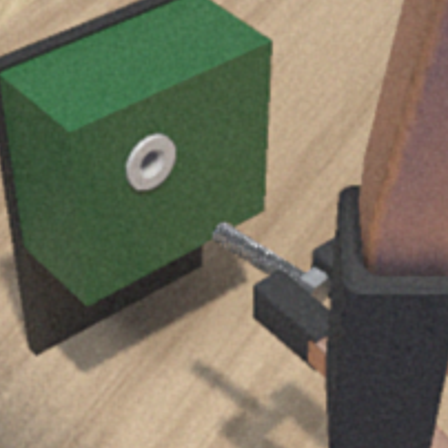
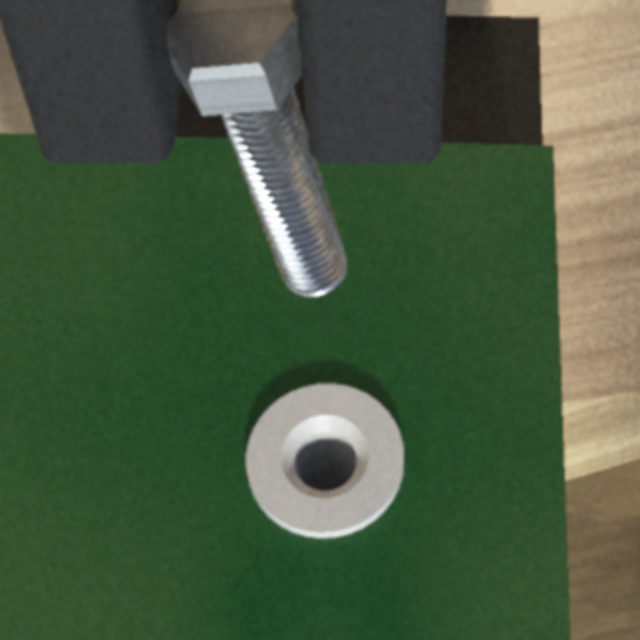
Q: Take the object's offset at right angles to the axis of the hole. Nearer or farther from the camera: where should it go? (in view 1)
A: nearer

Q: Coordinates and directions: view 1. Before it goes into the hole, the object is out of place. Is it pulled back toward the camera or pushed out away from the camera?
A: Pushed out

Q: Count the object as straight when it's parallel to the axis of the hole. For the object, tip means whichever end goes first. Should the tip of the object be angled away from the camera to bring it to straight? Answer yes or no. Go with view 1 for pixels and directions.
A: yes

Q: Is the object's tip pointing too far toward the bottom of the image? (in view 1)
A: Yes

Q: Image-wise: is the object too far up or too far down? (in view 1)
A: Too far down
